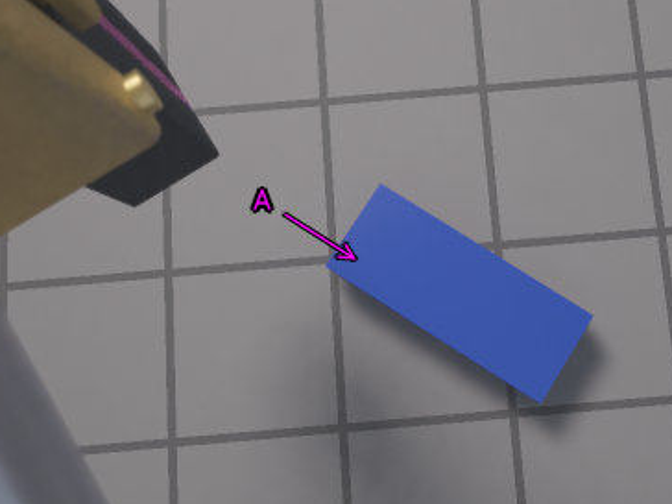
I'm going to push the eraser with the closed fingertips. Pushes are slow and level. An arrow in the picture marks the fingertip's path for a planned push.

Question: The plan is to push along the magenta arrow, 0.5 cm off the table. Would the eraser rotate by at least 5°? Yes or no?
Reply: No
